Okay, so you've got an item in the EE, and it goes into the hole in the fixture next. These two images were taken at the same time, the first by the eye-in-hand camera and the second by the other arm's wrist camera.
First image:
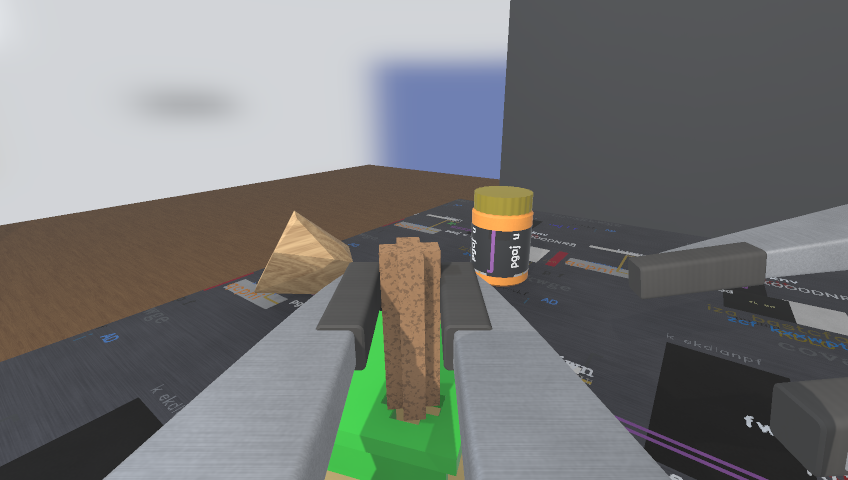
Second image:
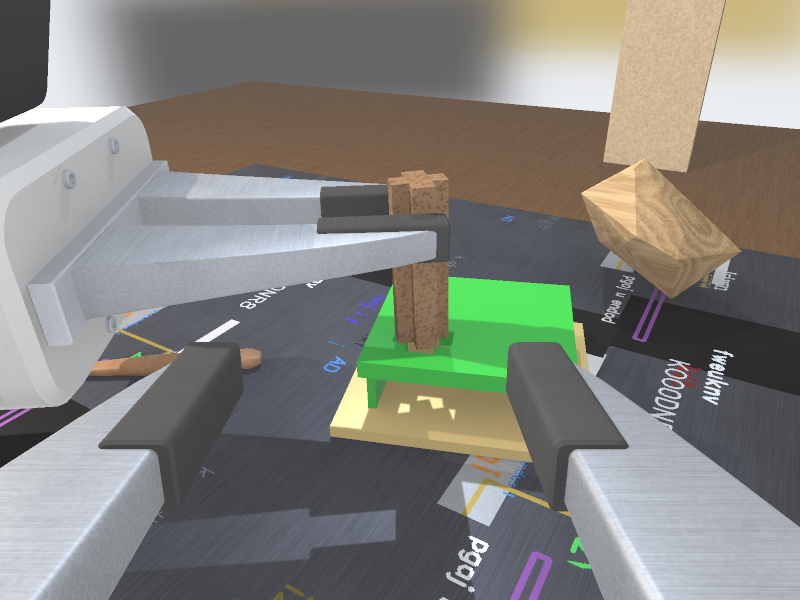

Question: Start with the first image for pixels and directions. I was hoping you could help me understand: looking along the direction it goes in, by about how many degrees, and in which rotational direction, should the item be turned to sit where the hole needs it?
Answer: 22° clockwise

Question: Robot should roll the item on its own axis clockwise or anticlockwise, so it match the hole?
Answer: clockwise

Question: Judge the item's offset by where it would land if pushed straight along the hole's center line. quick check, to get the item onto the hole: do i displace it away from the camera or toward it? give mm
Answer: away from the camera, 0.8 mm

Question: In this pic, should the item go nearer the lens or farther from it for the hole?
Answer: Farther

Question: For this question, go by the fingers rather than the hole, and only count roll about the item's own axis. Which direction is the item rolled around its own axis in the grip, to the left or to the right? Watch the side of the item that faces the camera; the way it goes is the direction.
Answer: Right
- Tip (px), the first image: [413, 399]
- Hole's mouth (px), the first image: [413, 398]
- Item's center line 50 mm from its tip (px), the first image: [409, 264]
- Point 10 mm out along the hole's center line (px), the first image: [413, 374]
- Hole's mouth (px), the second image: [423, 336]
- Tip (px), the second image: [421, 335]
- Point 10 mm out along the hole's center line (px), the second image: [423, 311]
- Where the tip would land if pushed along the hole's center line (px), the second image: [421, 336]
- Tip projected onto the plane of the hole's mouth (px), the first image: [413, 400]
